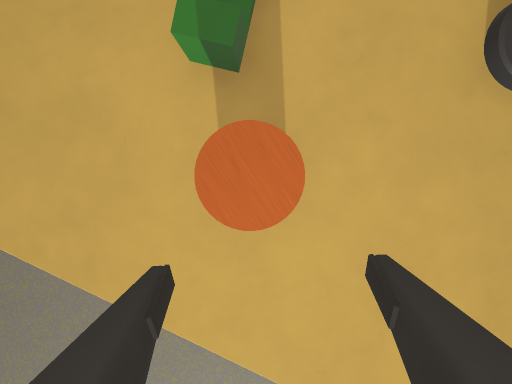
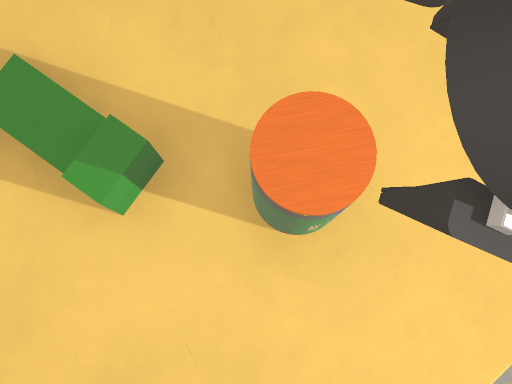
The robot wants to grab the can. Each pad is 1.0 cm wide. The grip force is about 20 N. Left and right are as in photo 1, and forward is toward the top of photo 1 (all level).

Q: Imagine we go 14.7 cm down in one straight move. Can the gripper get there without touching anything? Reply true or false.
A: false
